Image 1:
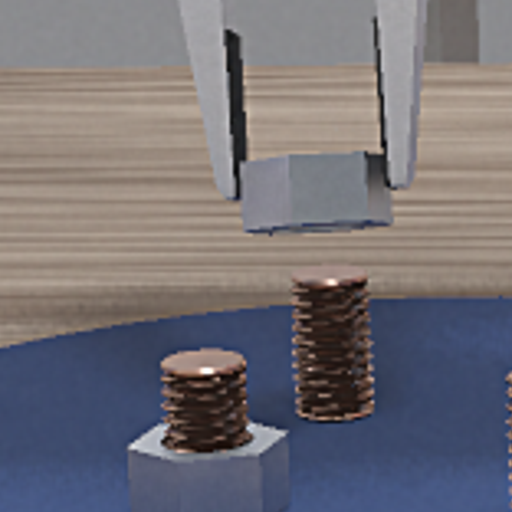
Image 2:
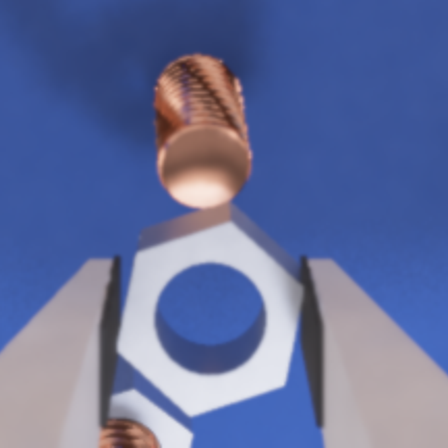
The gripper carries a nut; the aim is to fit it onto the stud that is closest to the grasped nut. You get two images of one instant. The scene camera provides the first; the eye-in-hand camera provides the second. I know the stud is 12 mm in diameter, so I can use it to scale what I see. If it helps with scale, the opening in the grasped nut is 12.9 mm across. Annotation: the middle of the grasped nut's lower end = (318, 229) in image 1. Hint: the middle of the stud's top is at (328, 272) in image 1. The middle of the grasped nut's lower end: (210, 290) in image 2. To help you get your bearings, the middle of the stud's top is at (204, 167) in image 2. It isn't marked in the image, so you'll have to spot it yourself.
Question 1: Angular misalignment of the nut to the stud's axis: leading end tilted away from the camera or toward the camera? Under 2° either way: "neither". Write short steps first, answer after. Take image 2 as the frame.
Leading end at (210, 290)
10 mm back along its center line: (210, 318)
If it were straight, that would be at (215, 341)
The difference has a component of 21.0 px toward the camera
At about 7.74 px/mm, that's 21.0 / 7.74 = 2.7 mm
Its rear end leans asin(2.7 / 10) = 16° that way, so its leading end points away from the camera
Answer: away

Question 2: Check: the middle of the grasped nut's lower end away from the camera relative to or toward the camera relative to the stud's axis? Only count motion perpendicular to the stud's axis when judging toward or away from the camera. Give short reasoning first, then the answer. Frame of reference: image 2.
Image 2: leading end at (210, 290), stud at (204, 167)
Image 1: leading end at (318, 229), stud at (328, 272)
Let g be the gap along the axis, d the offset away from image 2's camera, and s the offset to the right in image 2
s ≈ -0.9 mm
In image 2 it looks 14.3 mm out along the axis: 0.48 g + 0.88 d = 14.3
In image 1 it looks 6.3 mm out along the axis: 0.97 g - 0.23 d - 0.01 s = 6.3
Solving: g = 9.2 mm, d = 11.3 mm
Answer: away
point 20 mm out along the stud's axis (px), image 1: (322, 139)
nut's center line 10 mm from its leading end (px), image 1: (314, 160)
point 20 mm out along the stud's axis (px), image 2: (214, 255)
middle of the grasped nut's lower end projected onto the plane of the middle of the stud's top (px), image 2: (206, 249)
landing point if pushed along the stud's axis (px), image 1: (321, 290)

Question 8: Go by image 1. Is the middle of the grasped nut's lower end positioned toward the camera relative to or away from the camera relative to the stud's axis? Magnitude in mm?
11.3 mm toward

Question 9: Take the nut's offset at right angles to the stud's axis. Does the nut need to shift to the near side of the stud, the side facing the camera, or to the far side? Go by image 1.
far
